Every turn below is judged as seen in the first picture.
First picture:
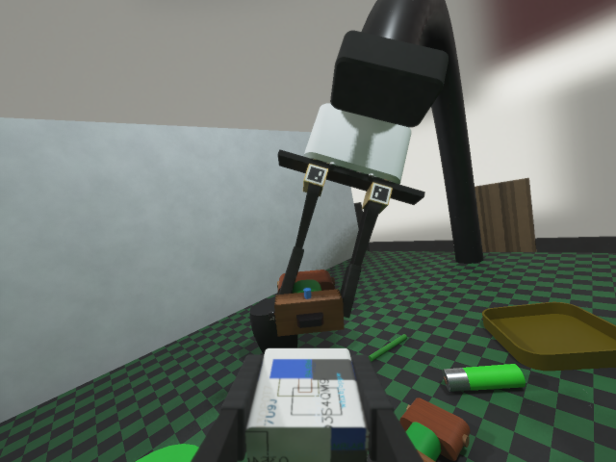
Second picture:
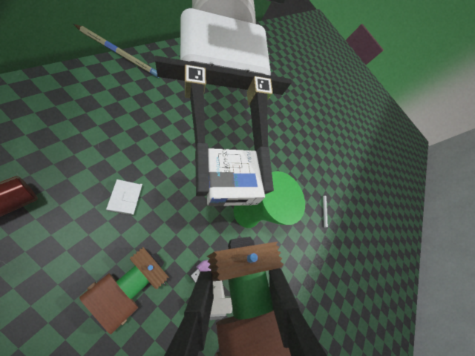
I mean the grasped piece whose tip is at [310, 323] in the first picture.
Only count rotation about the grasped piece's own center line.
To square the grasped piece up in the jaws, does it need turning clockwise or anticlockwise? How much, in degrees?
Clockwise, 20°
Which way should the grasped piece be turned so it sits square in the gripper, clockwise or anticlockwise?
Clockwise
